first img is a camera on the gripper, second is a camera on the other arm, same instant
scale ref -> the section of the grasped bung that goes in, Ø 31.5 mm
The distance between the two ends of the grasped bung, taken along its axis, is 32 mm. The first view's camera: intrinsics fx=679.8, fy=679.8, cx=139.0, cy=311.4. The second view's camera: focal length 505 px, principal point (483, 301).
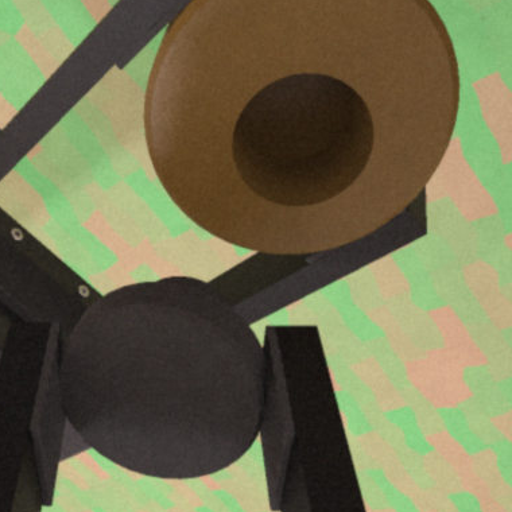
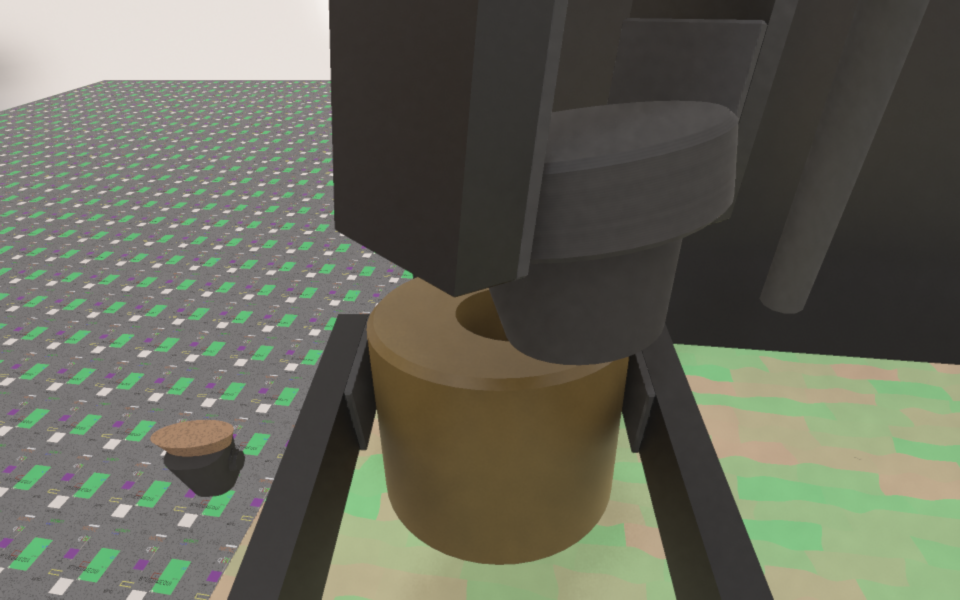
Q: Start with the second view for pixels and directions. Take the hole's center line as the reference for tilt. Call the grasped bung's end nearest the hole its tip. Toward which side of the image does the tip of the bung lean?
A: Right
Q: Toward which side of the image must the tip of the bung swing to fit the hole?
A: Left
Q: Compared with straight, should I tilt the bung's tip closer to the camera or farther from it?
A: Closer to the camera.
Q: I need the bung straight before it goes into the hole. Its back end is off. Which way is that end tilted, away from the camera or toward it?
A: Toward the camera.
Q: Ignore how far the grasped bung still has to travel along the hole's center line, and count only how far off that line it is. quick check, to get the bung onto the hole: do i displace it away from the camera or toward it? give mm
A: away from the camera, 44.1 mm
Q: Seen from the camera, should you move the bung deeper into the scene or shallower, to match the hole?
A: Deeper
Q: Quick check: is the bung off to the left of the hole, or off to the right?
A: It's off to the right.
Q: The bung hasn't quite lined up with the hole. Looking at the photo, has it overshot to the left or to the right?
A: It has overshot to the right.
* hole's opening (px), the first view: (301, 143)
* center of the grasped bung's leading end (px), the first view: (183, 324)
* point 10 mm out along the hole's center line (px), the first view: (304, 160)
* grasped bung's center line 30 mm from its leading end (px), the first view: (157, 396)
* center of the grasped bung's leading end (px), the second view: (582, 320)
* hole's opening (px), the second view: (515, 311)
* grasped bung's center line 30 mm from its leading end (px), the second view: (567, 139)
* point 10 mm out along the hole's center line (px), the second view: (515, 277)
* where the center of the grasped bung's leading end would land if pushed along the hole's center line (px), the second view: (574, 420)
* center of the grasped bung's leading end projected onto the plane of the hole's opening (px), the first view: (189, 279)
